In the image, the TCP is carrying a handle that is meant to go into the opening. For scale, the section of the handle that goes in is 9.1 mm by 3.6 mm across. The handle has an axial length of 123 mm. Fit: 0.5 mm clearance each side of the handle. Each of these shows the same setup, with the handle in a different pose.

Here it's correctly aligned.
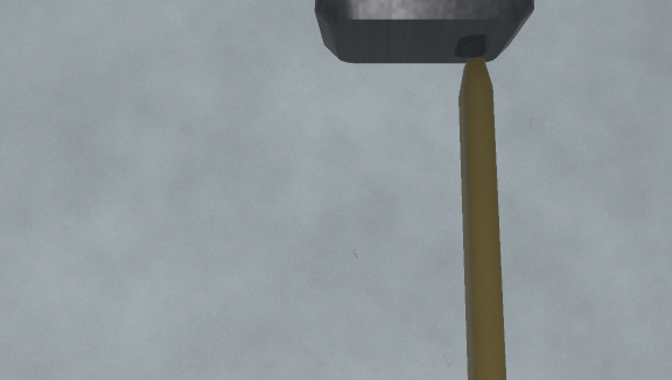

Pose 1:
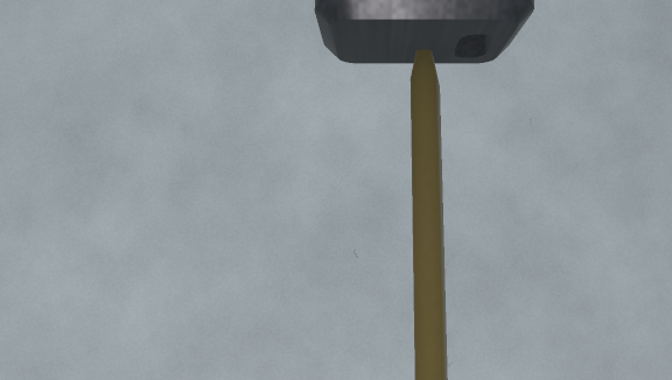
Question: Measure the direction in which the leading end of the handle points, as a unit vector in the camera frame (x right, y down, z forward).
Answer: [-0.01, -0.98, 0.21]

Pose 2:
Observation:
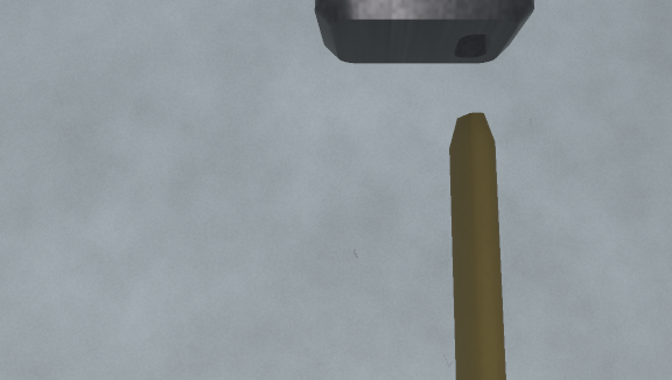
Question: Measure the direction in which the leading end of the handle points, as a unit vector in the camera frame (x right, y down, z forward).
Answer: [0.00, -0.98, 0.22]

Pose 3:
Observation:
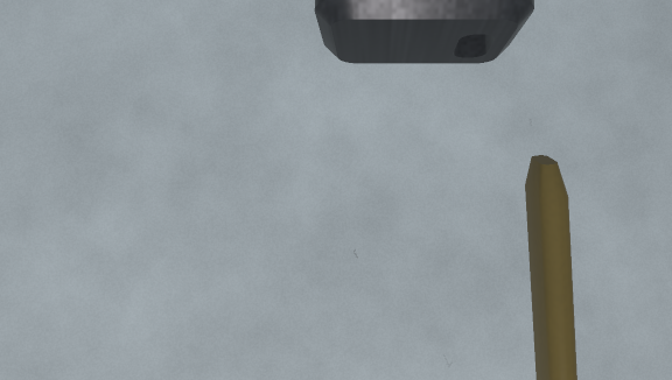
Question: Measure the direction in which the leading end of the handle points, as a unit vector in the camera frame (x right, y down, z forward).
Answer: [-0.09, -0.99, -0.12]

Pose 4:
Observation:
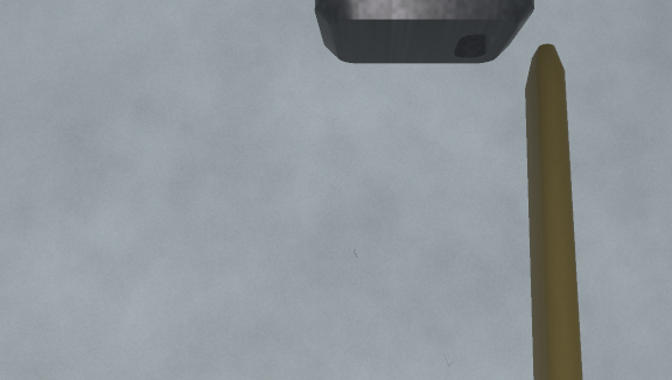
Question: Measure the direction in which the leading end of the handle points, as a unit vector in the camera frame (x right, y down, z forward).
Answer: [0.06, -0.93, 0.37]

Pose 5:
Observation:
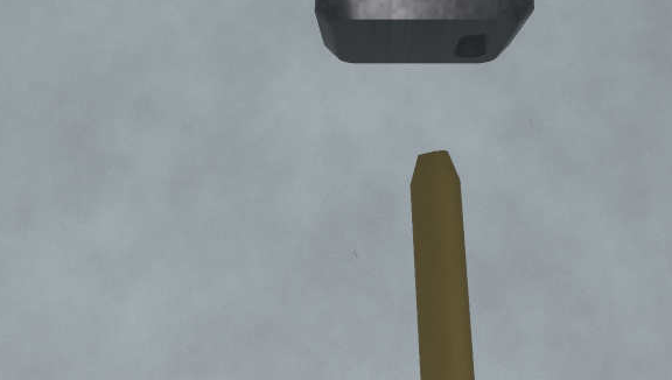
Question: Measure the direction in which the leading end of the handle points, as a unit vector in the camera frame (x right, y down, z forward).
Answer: [-0.04, -0.98, 0.22]

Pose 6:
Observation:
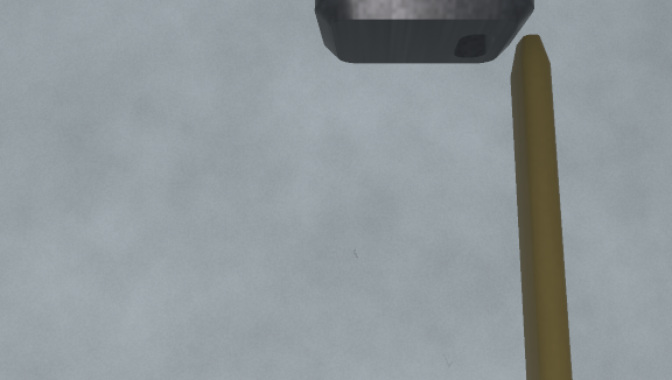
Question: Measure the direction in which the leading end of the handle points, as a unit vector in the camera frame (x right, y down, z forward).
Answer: [0.00, -0.98, 0.22]

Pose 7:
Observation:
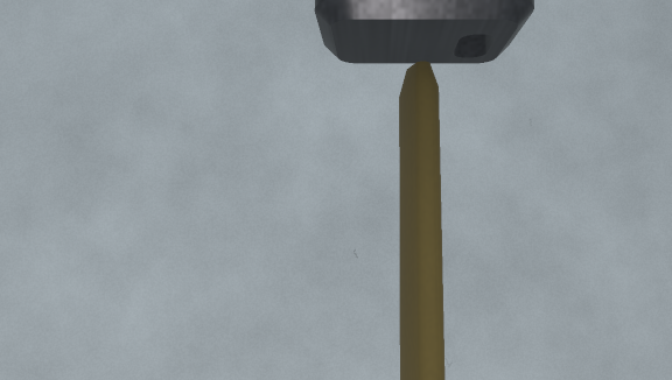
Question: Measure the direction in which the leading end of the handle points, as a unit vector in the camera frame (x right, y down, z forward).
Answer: [0.00, -0.97, 0.25]
